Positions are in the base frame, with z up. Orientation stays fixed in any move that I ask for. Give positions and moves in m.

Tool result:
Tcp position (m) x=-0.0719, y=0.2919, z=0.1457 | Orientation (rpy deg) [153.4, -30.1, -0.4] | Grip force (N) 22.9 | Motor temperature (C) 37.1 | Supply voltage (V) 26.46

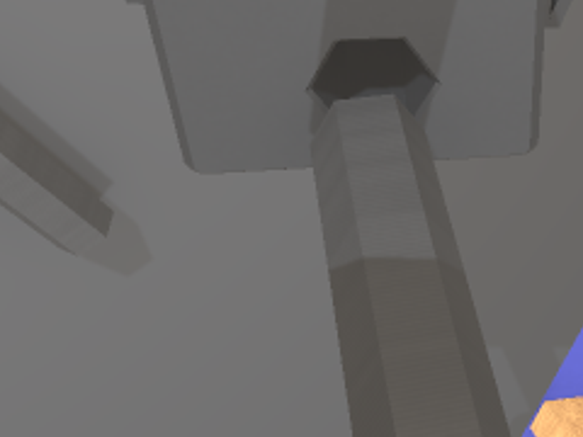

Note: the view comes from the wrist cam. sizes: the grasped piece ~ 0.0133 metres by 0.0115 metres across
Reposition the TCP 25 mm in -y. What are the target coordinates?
x=-0.0719, y=0.2669, z=0.1457
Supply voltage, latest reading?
26.46 V
